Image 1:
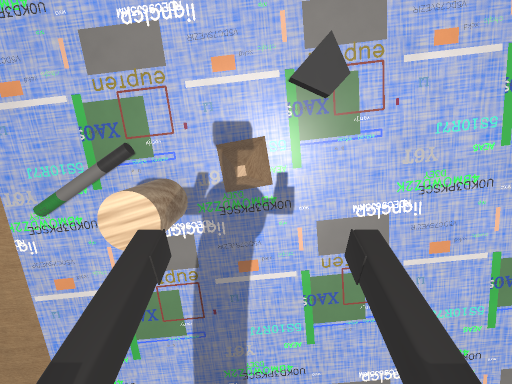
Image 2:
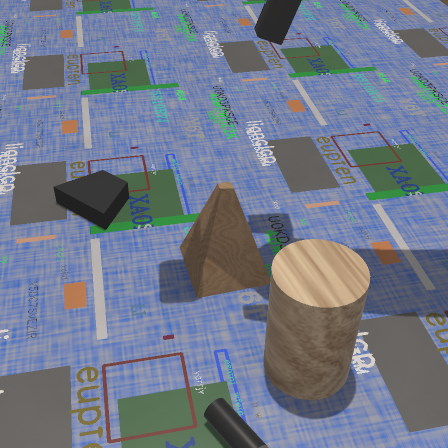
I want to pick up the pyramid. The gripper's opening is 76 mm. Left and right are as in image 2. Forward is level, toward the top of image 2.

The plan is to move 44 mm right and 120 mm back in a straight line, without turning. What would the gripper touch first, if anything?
Nothing
